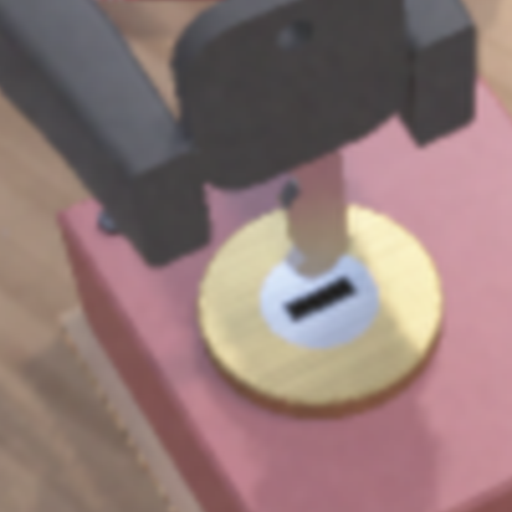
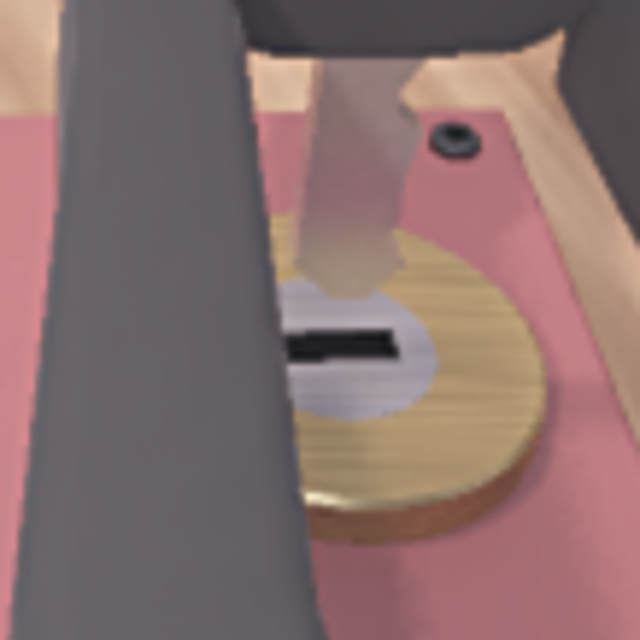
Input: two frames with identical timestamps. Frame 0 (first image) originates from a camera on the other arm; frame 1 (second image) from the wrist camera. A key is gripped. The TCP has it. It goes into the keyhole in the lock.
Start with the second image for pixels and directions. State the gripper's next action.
It's lined up and straight, so slide it straight in.
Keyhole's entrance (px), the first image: (320, 299)
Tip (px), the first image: (316, 269)
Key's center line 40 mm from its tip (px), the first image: (289, 34)
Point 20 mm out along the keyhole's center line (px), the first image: (307, 194)
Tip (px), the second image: (344, 286)
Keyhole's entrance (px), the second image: (334, 346)
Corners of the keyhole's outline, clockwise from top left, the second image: (267, 331), (392, 329), (402, 362), (275, 363)
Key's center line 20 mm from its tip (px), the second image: (380, 58)
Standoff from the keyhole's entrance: 6 mm
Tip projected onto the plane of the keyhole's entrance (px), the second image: (334, 347)
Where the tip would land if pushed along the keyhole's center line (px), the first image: (320, 298)
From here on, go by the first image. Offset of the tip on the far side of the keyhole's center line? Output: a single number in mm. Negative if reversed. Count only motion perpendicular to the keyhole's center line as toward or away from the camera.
0
